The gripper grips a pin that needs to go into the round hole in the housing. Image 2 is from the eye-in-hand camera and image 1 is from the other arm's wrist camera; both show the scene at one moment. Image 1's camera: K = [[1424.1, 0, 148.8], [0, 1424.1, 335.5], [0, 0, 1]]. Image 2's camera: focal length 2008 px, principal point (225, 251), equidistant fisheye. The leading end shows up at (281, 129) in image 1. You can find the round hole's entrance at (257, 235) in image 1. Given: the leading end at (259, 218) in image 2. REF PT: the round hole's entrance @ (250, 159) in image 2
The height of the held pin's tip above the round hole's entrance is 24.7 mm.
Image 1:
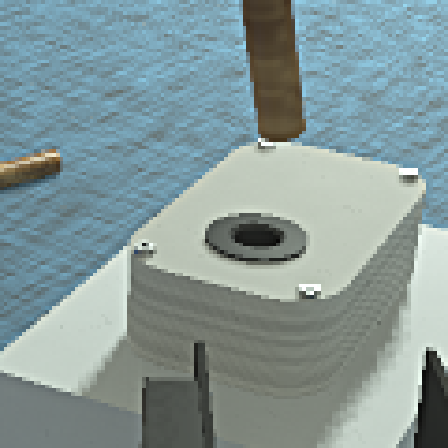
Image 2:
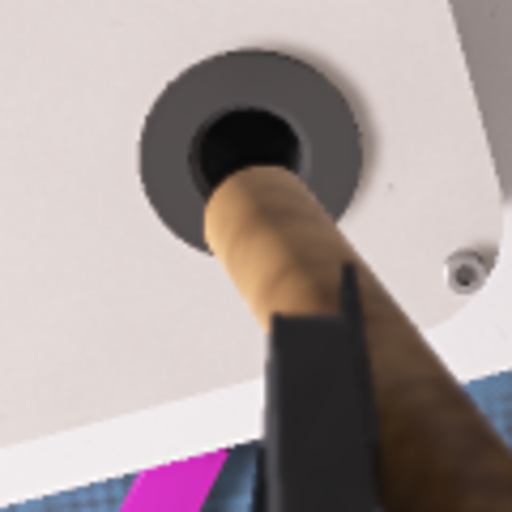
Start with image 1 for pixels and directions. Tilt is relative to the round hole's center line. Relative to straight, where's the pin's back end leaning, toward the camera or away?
It's leaning toward the camera.
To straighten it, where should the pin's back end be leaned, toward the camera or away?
It should be leaned away from the camera.
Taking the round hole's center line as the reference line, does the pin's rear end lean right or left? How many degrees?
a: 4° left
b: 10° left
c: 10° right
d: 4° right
b
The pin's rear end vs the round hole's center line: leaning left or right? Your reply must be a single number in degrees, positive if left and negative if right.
+10
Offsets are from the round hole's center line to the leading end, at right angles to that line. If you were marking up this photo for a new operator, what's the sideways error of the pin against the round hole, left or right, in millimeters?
Right, 3.1 mm
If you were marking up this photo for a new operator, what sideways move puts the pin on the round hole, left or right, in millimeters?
Left, 3.1 mm
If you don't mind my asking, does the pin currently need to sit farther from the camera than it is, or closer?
farther
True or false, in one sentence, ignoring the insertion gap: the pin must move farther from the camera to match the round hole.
True, it must move farther from the camera.
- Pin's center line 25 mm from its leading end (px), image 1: (267, 14)
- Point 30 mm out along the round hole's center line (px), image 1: (268, 97)
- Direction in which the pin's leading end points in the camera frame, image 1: [0.16, 0.76, 0.63]
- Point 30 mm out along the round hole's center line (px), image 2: (255, 290)
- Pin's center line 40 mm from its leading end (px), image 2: (427, 456)
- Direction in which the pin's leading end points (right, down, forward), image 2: [-0.26, -0.41, 0.87]
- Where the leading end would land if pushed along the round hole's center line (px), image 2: (254, 118)
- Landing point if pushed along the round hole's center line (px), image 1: (271, 242)
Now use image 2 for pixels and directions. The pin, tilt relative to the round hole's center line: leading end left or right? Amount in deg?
Left, 15°
